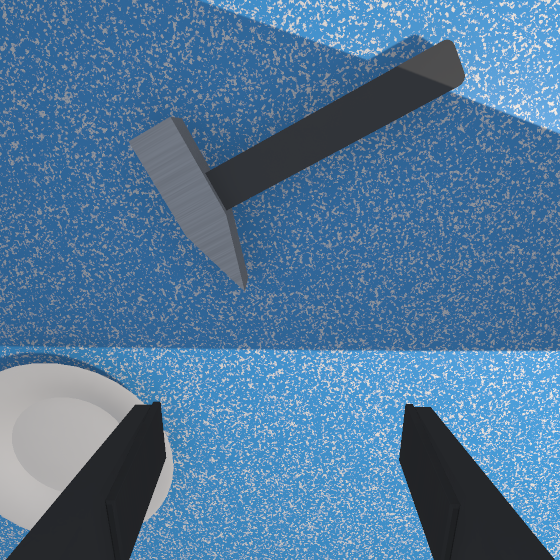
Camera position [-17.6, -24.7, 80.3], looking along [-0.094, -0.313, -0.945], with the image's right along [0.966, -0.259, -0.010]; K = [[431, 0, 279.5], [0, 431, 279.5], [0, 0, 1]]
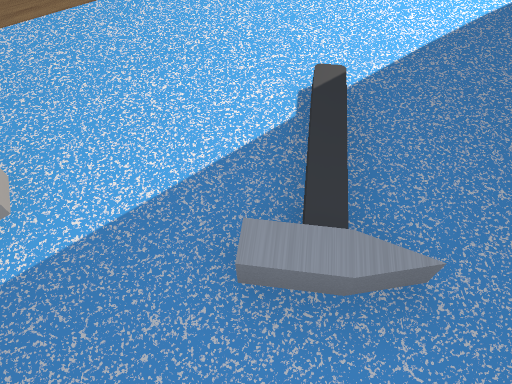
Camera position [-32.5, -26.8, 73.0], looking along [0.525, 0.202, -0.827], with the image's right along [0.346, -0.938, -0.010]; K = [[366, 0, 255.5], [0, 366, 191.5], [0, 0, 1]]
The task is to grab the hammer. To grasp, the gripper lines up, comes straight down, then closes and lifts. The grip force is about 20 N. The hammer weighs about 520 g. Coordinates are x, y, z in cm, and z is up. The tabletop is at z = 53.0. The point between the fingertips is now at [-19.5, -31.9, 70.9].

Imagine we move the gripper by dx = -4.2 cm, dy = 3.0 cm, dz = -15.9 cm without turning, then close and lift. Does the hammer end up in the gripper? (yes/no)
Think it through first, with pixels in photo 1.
Open fingertips: [150, 230] and [254, 230]
Their height above the table: 2.0 cm
Way in: clear.
The fingers overlap it by 0.7 cm from their tips.
Width at the pads: 3.2 cm
Once gripped, the pads press on it about 10° from head-on.
Weight: about 520 g
Center of mass: [206, 190], 2.3 cm horizontally from the middle of where it's gripped
The pads can hold that.
Answer: yes
